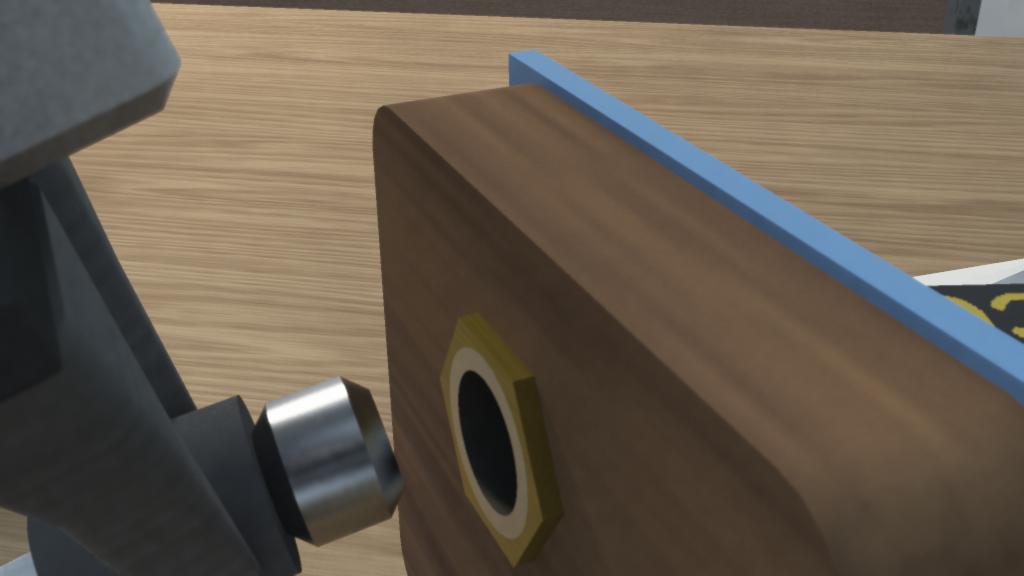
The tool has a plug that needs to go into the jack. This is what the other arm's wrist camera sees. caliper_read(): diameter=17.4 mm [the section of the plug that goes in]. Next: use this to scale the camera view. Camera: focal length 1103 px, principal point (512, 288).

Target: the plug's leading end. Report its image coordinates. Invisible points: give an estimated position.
(386, 438)
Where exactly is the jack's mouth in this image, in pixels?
(486, 442)
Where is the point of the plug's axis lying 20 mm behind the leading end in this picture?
(218, 502)
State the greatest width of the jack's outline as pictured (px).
150
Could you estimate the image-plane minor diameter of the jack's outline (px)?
46
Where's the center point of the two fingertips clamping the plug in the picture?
(205, 531)
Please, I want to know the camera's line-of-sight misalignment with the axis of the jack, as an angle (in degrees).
72
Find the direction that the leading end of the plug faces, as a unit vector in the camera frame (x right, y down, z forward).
[0.92, -0.34, 0.18]
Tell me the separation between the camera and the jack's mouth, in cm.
13.3 cm
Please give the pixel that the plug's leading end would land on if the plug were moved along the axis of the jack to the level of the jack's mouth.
(478, 413)
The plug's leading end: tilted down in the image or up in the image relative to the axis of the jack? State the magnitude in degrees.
6° up
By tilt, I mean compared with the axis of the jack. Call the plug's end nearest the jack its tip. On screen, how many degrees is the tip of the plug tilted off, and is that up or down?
6°, up
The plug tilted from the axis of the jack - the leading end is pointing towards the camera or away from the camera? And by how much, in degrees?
11° towards
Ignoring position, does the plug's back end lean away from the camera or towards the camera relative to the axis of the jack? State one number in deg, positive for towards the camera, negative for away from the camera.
-11
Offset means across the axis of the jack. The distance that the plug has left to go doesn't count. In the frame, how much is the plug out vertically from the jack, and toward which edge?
3.5 mm, toward the top edge
